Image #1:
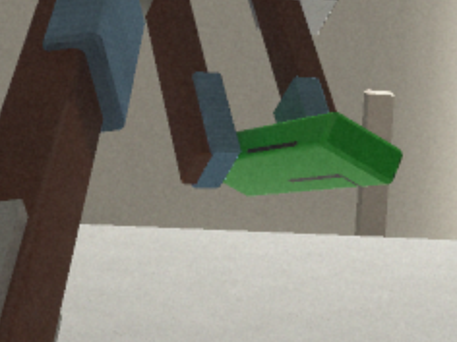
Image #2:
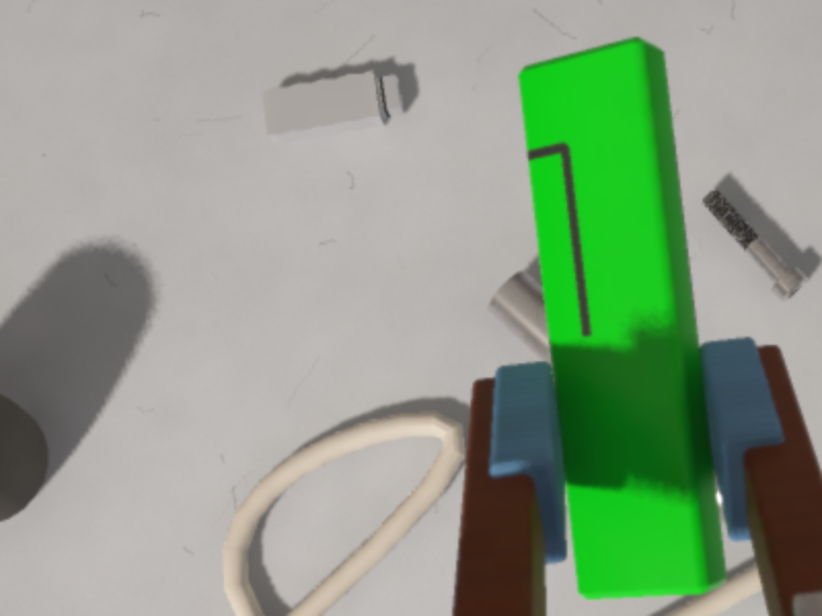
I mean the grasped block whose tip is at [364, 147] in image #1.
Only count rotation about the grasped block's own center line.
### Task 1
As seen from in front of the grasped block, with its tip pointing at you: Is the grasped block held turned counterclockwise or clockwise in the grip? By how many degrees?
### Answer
26 degrees clockwise
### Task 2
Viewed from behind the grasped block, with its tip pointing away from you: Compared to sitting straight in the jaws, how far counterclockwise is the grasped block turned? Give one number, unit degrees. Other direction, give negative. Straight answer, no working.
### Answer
26
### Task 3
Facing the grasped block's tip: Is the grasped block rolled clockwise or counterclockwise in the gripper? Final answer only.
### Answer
Clockwise
